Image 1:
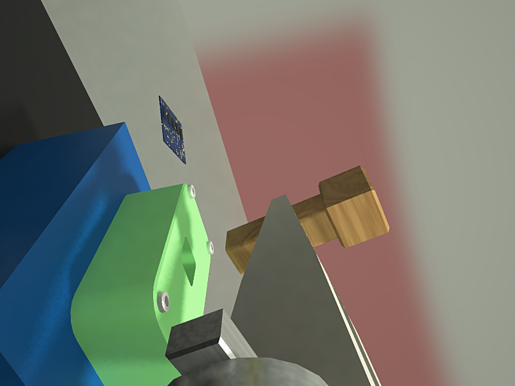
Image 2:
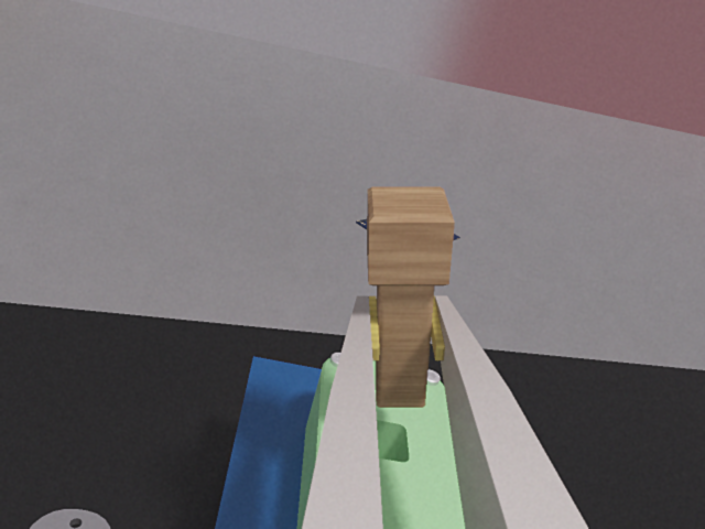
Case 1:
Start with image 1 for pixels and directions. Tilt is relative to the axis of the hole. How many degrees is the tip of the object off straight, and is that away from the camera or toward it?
9°, away from the camera
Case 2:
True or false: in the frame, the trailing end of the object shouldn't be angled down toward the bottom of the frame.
False
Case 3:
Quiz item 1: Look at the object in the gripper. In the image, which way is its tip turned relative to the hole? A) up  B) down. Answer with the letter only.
B
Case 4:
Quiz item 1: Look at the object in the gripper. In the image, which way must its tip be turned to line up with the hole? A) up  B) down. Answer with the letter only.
A
